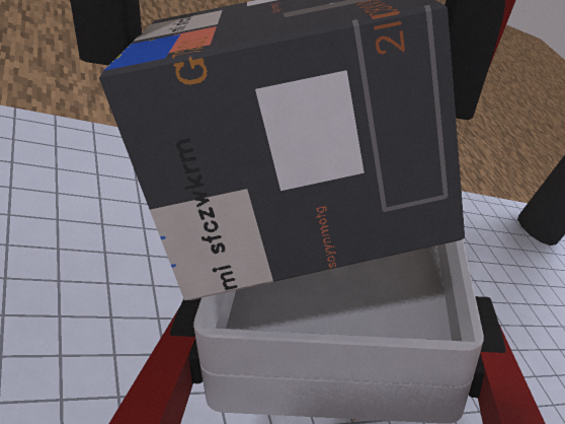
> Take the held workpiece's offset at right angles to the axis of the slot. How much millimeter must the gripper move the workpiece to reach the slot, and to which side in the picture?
6.5 mm to the right
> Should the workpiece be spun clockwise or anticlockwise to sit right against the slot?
clockwise
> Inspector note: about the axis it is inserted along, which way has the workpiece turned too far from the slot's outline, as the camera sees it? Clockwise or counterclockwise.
counterclockwise
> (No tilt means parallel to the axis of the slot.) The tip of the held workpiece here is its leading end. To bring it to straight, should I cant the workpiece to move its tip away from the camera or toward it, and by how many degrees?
Tip away from the camera, 7.5°
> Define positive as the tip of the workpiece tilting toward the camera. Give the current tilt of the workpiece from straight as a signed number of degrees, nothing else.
7.5
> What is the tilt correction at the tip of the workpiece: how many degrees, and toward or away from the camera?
7.5° away from the camera
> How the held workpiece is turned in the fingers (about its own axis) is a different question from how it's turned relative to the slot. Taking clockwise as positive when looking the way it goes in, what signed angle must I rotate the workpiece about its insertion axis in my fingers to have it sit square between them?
8.5°
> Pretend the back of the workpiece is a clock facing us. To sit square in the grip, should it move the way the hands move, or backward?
It should move the way the hands move, 8.5°.
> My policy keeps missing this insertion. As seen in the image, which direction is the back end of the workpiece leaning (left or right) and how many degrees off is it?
Left, 12.3 degrees
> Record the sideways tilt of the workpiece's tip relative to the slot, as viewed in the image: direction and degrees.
Right, 12.3°
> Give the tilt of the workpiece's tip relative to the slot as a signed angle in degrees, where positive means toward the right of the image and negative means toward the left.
+12.3°
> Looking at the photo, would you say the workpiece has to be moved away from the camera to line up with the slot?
Yes
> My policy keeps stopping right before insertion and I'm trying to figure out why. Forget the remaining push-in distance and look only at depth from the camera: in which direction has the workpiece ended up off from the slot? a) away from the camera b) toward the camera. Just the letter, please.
b
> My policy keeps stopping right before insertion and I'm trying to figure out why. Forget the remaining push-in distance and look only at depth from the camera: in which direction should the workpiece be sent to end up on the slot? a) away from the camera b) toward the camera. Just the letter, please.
a
